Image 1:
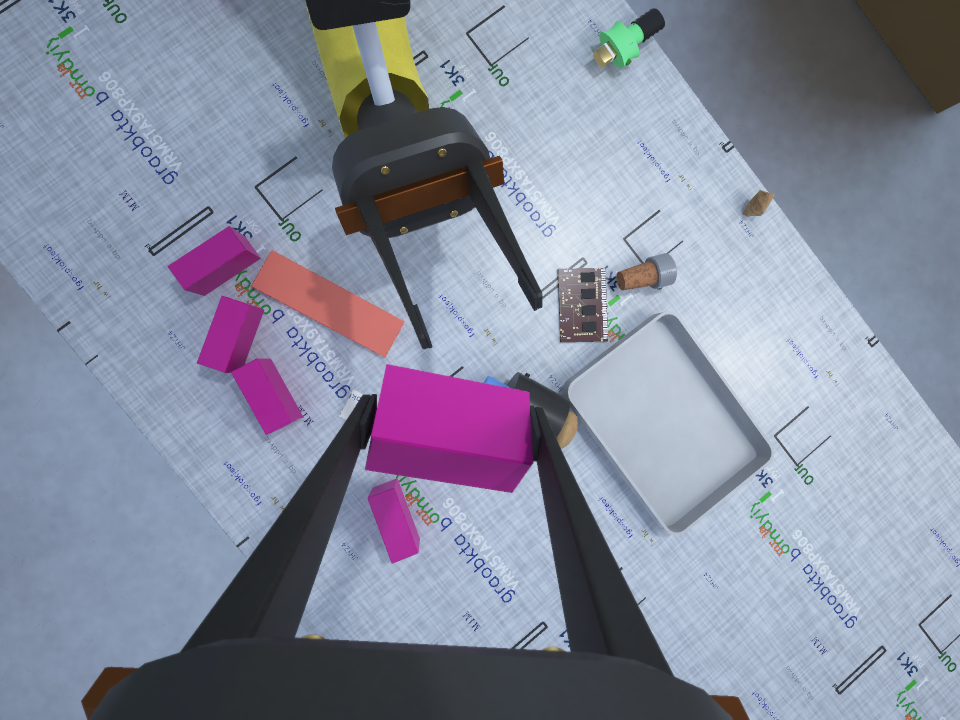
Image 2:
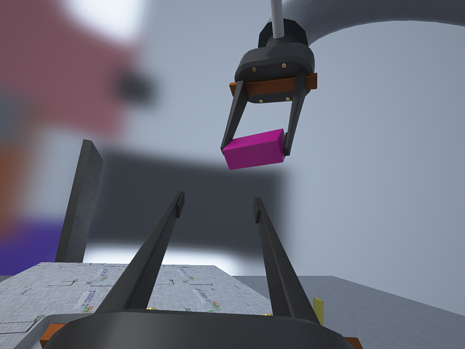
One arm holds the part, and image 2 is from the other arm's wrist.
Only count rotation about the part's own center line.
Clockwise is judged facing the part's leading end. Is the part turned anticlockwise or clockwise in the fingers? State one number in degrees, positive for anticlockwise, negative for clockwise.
10
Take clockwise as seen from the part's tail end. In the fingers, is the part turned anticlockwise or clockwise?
clockwise
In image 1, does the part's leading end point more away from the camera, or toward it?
away
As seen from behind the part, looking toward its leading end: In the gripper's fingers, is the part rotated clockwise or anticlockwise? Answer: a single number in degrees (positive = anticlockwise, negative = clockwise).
-10
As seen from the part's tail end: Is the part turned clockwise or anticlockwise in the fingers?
clockwise
